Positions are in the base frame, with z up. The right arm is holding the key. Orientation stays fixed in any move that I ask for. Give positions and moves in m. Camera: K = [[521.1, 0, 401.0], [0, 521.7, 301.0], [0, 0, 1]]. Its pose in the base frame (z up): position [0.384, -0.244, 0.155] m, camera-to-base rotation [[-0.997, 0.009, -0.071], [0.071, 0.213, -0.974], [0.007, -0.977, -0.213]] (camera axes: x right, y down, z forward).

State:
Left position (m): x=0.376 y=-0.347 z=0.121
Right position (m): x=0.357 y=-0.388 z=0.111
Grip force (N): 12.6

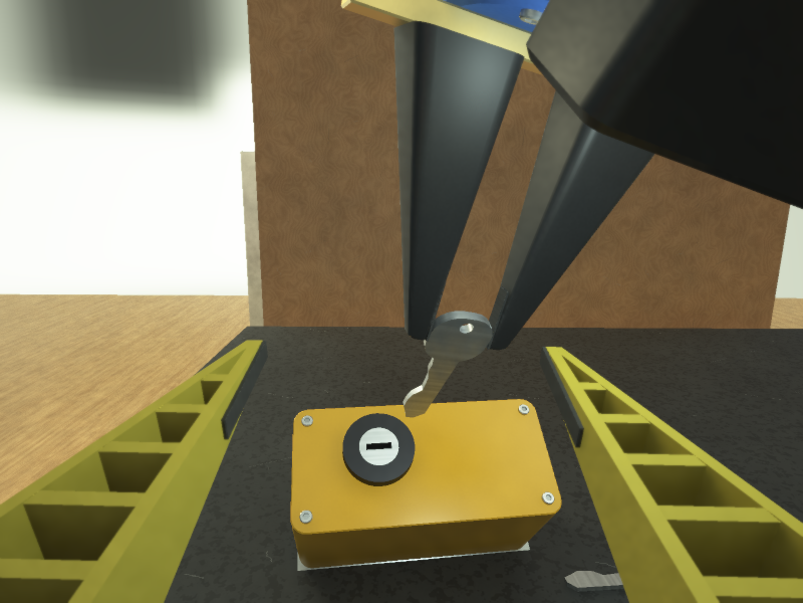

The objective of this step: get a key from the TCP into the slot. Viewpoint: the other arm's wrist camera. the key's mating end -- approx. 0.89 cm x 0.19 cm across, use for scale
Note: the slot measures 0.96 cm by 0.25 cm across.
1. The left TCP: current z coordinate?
0.121

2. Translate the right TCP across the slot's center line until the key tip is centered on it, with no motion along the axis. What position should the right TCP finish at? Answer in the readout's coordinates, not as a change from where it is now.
x=0.366 y=-0.387 z=0.111
